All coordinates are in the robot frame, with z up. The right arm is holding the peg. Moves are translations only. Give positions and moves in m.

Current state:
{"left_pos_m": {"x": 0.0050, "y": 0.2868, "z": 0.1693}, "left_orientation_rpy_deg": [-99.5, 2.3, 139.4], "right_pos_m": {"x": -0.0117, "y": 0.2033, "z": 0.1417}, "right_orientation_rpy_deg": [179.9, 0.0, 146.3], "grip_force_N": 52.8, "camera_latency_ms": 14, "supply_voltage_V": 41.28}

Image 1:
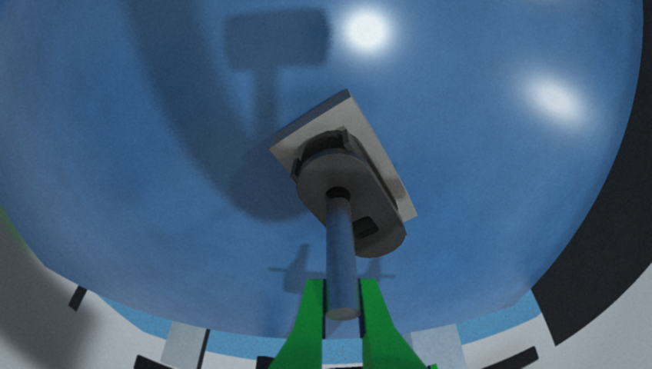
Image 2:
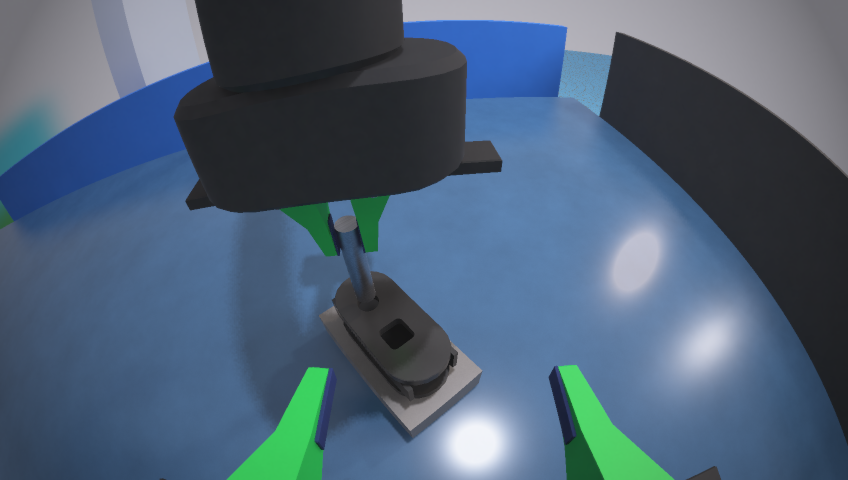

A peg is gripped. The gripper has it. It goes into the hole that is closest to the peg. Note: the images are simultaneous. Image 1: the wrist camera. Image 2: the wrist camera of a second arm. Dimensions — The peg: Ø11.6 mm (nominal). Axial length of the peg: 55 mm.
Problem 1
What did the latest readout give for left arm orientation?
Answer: [-99.5, 2.3, 139.4]

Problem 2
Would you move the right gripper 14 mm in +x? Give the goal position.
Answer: {"x": 0.0023, "y": 0.2033, "z": 0.1417}

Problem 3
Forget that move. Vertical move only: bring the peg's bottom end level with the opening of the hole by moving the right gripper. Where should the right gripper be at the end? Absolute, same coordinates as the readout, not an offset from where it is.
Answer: {"x": -0.0117, "y": 0.2033, "z": 0.1340}
